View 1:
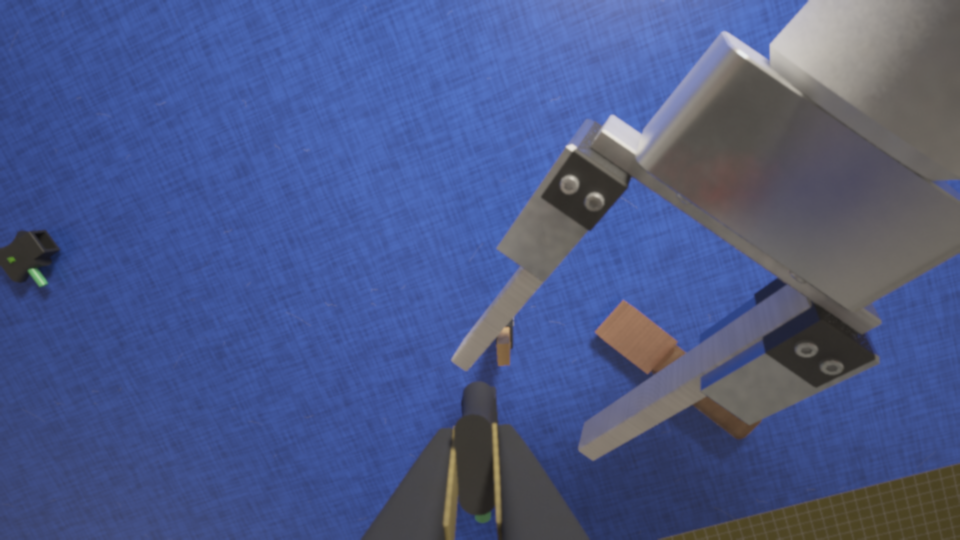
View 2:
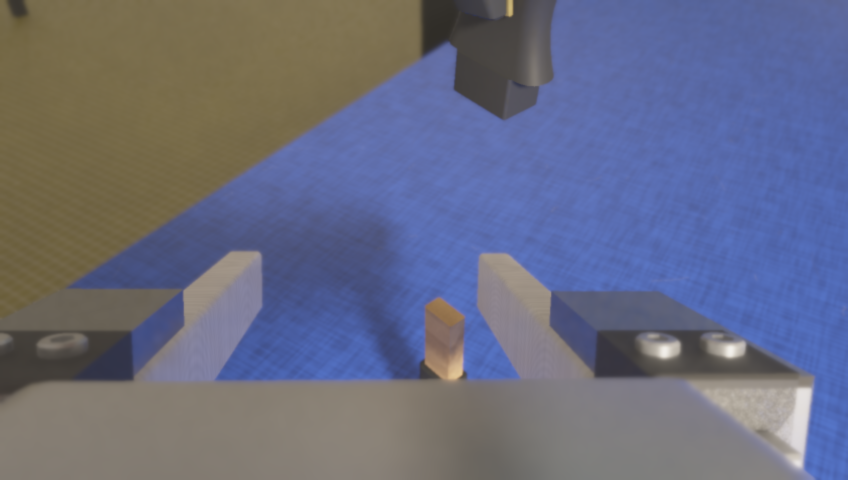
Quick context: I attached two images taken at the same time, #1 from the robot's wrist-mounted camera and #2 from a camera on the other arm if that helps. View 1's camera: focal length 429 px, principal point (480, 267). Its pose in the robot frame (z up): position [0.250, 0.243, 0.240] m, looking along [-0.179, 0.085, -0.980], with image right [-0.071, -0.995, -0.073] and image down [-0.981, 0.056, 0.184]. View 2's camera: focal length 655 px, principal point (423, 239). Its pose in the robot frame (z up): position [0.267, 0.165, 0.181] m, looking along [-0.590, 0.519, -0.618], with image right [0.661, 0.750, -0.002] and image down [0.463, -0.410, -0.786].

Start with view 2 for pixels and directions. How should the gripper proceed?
Swing the held piece's back end 2.8° left and 5.4° to the far side, pivoting on its leading end. Move the held piece 9 mm left and 2 mm to the far side. Then push it straight on.
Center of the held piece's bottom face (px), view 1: (481, 410)
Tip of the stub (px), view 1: (503, 354)
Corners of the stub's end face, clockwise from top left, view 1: (496, 344), (508, 343), (510, 365), (498, 365)
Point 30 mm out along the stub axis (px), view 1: (501, 385)
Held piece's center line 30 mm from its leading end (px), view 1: (475, 464)
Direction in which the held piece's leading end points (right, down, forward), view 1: [0.05, -0.08, 1.00]
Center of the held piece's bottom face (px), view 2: (494, 97)
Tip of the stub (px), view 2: (444, 311)
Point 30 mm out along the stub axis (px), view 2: (447, 219)
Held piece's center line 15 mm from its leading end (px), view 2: (503, 26)
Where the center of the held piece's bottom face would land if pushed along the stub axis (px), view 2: (478, 318)
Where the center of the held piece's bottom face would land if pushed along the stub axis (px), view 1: (491, 338)
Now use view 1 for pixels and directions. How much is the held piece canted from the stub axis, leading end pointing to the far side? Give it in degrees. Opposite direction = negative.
6.0
